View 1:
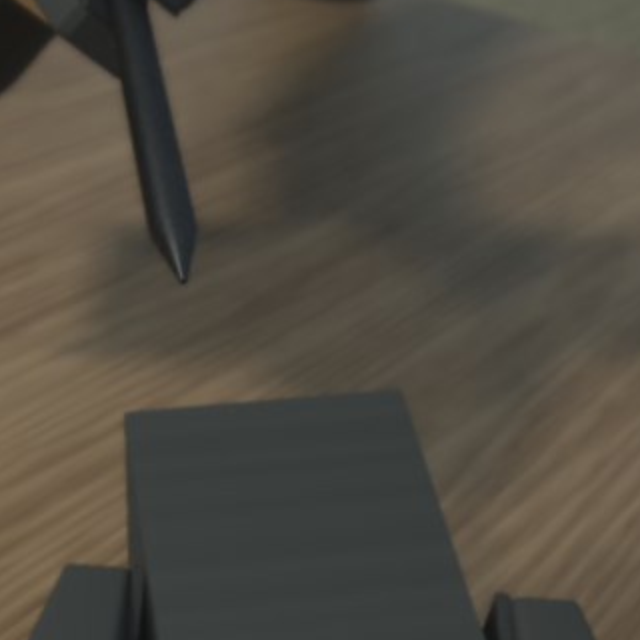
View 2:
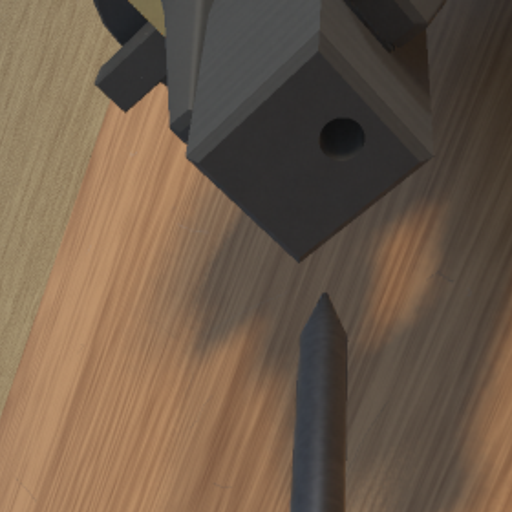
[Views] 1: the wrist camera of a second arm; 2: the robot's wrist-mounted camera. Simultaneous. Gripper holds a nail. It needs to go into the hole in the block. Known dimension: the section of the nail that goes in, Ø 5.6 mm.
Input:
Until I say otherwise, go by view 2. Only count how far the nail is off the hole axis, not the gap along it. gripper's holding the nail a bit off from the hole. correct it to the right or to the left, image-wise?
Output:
to the right
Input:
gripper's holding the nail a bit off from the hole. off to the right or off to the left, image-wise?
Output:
to the left
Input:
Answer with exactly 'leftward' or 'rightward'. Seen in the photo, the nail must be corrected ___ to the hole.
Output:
rightward
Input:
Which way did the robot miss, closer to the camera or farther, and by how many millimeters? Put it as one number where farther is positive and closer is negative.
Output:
+2.6 mm
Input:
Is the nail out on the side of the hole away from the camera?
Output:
Yes
